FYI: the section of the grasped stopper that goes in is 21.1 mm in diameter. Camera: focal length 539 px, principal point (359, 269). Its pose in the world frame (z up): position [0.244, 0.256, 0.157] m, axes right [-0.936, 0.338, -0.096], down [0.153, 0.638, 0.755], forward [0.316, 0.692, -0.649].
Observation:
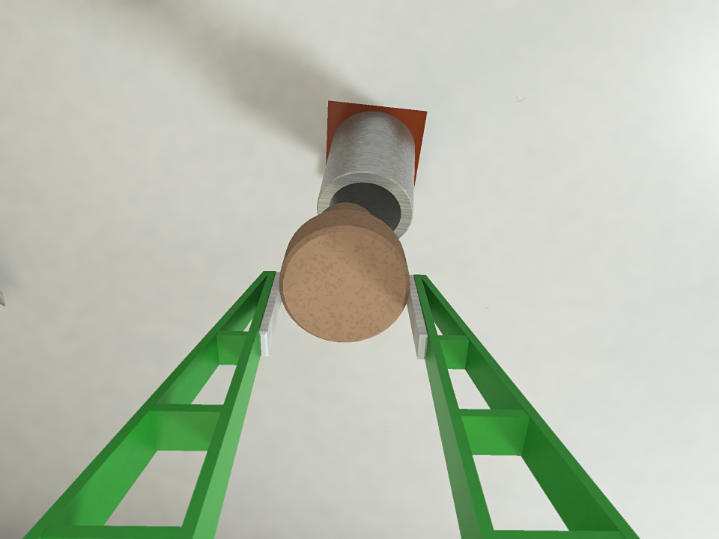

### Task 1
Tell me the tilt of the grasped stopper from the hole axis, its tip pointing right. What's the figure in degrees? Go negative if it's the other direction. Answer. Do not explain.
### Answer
-3
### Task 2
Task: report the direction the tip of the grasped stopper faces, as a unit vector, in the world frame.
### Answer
[0.23, 0.35, -0.91]
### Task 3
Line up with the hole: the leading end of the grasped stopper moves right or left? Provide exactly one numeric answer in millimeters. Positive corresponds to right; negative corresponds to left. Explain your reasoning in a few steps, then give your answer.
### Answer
Tip at (345, 232), hole at (364, 213)
Gap along the axis ≈ 13.1 mm
Pushed straight in, it lands at (350, 205)
Its miss has a component of 15.0 px left
Scale that way ≈ 3.33 px/mm
Offset = 15.0 / 3.33 = 4.5 mm
Answer: 4.5
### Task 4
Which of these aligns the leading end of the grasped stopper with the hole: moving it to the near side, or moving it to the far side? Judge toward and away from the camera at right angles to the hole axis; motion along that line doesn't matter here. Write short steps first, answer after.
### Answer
Tip at (345, 232), hole at (364, 213)
Gap along the axis ≈ 13.1 mm
Pushed straight in, it lands at (350, 205)
Its miss has a component of 5.7 px to the near side
Scale that way ≈ 2.68 px/mm
Offset = 5.7 / 2.68 = 2.1 mm
Answer: far side
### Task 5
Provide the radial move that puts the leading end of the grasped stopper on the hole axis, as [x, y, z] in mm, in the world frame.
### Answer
[-3.1, 3.9, 0.3]
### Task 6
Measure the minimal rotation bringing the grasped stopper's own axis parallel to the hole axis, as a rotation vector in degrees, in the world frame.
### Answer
[-15, 11, 0]
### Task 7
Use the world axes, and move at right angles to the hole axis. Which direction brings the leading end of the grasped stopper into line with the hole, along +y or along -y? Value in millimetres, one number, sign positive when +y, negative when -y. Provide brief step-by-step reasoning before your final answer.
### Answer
Move right ≈ 4.5 mm, along [-0.90, 0.44, 0.01]
Move to the far side ≈ 2.1 mm, along [0.44, 0.89, 0.11]
y: 4.5 × 0.44 + 2.1 × 0.89 = 3.8 mm
Answer: 3.8
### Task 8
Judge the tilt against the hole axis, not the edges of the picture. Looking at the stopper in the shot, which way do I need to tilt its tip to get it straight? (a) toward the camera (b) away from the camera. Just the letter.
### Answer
a
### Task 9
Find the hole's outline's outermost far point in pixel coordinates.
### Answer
(360, 240)
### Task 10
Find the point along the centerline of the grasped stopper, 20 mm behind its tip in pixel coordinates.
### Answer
(345, 262)
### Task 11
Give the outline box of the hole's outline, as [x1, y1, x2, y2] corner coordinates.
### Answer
[328, 182, 401, 241]
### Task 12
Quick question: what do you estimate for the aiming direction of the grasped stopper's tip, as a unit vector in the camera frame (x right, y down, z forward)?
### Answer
[-0.01, -0.43, 0.91]
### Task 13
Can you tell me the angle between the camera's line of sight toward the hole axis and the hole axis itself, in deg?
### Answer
37
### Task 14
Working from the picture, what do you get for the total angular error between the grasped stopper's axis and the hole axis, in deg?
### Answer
19
